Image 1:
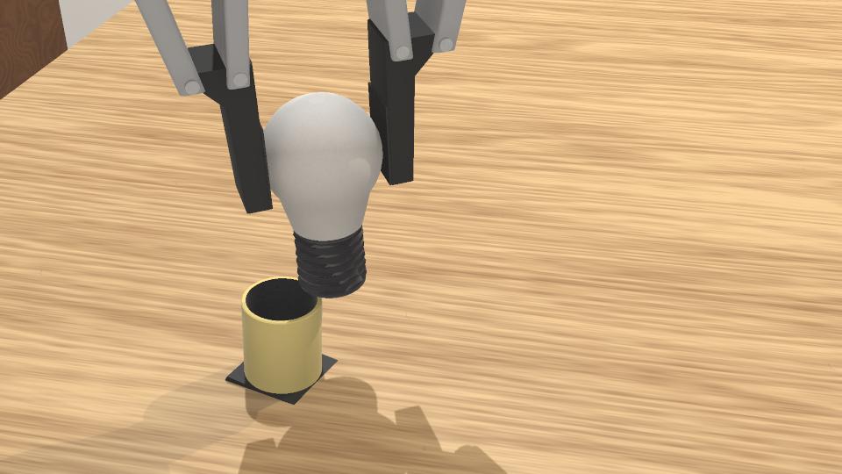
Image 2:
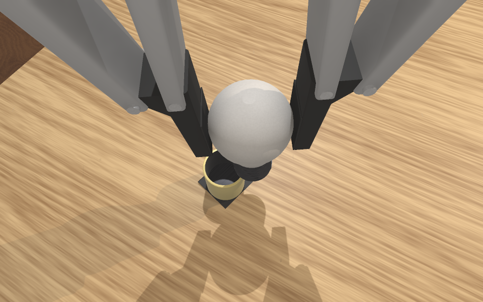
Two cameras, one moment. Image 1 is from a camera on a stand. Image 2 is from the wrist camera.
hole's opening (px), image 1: (281, 298)
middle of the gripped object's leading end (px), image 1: (332, 279)
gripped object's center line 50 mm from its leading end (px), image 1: (322, 163)
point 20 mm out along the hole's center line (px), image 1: (280, 254)
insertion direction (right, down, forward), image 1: [-0.05, 0.84, 0.54]
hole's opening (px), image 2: (224, 166)
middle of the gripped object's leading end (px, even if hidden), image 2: (252, 164)
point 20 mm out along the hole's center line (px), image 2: (223, 155)
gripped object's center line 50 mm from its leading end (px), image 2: (250, 126)
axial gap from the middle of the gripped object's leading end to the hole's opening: 6.6 mm
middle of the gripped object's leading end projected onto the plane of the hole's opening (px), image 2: (252, 167)
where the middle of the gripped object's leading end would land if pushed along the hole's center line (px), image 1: (332, 293)

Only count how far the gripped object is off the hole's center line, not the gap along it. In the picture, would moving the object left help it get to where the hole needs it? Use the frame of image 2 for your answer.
Yes

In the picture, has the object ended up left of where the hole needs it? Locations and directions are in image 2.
No

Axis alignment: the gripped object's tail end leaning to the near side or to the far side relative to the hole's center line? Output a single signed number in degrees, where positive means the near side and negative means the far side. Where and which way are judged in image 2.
-0.7

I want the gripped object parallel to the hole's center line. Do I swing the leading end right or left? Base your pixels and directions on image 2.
left

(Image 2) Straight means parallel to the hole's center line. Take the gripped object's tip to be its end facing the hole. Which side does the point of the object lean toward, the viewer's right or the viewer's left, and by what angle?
The viewer's right, 4.5°

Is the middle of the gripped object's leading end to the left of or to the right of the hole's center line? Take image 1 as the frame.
right

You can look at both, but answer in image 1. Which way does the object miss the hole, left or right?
right
